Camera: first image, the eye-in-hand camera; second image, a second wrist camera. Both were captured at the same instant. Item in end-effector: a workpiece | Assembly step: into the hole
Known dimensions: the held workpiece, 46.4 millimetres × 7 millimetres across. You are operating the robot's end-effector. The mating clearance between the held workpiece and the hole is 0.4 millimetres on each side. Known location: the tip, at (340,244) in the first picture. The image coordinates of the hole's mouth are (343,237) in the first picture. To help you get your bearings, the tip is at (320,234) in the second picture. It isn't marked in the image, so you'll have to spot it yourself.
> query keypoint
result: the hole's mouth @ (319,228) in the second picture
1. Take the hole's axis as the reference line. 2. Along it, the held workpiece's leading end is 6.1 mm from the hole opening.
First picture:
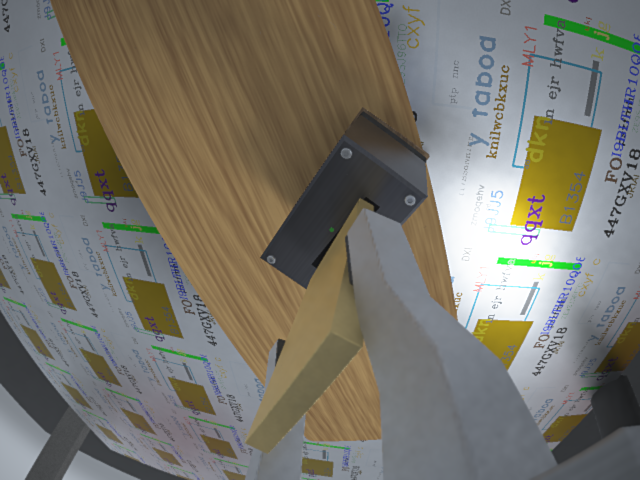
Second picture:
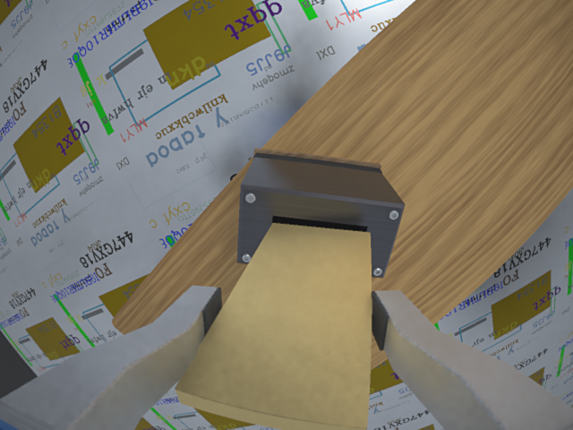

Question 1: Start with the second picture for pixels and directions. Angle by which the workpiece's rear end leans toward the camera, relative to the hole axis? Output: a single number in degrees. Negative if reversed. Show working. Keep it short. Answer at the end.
Tip at (320,234)
50 mm back along its center line: (302,300)
If it were straight, that would be at (327,304)
The difference has a component of 4.2 px toward the camera
At about 2.21 px/mm, that's 4.2 / 2.21 = 1.9 mm
Its rear end leans asin(1.9 / 50) = 2° that way, so its tip points away from the camera
Answer: 2

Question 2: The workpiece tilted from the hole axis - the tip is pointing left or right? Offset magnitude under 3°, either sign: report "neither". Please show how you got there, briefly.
Tip at (320,234)
50 mm back along its center line: (302,300)
If it were straight, that would be at (327,304)
The difference has a component of 25.2 px left
At about 2.95 px/mm, that's 25.2 / 2.95 = 8.5 mm
Its rear end leans asin(8.5 / 50) = 10° that way, so its tip points right
Answer: Right

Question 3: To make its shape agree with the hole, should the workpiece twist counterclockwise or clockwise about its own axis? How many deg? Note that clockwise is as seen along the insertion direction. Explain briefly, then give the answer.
Across its tip, its midline runs from (273,229) to (369,239)
Matched to the hole, that would run from (273,224) to (368,243)
So it's rolled about 6° counterclockwise
Answer: Clockwise, 6°
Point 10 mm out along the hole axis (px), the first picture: (339,248)
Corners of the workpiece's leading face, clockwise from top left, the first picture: (359,197), (373,205), (323,285), (310,278)
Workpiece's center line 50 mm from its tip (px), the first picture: (324,300)
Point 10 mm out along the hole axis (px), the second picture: (321,238)
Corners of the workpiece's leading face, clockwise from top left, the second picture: (272,222), (370,232), (368,245), (273,235)
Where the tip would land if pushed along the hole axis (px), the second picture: (319,228)
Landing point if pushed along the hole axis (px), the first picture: (343,237)
